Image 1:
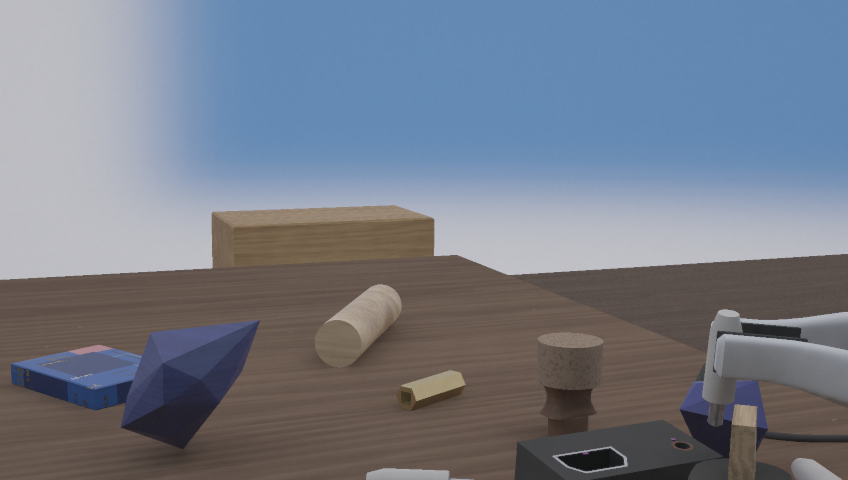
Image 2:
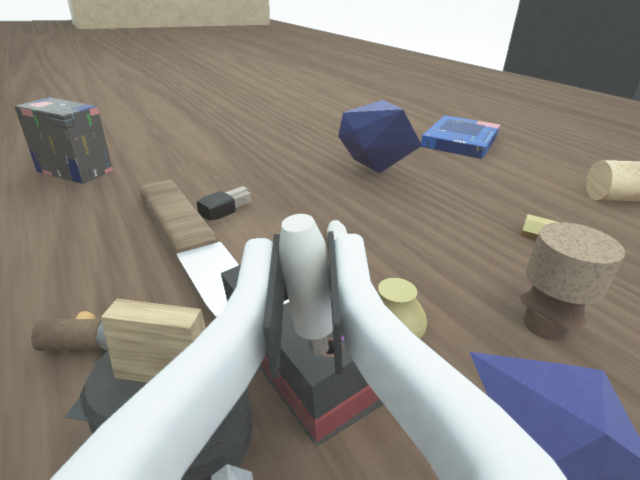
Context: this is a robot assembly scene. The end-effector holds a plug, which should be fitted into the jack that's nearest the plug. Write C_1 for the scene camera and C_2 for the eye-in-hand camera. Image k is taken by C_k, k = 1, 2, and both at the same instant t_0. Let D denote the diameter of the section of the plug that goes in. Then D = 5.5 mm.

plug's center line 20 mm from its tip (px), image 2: (311, 299)
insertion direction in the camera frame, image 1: [-0.05, 0.97, 0.23]
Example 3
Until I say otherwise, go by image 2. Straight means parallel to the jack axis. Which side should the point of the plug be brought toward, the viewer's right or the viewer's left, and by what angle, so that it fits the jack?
The viewer's left, 4°
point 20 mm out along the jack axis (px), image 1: (687, 396)
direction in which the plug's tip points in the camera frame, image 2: [0.11, 0.81, 0.57]
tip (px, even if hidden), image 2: (319, 349)
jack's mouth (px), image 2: (330, 347)
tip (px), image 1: (714, 424)
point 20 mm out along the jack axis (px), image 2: (328, 302)
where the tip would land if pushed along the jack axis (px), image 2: (321, 374)
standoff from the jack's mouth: 11.3 mm
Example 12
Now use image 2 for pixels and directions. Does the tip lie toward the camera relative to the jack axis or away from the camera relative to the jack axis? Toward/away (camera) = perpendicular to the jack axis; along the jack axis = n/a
toward
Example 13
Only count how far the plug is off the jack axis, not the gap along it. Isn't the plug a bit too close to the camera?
Yes
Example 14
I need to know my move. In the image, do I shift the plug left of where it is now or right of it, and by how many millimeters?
Right of it, 3.4 mm
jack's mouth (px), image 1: (682, 445)
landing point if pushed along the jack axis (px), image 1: (711, 452)
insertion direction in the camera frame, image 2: [0.05, 0.82, 0.57]
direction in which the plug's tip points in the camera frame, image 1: [-0.03, 0.95, 0.29]
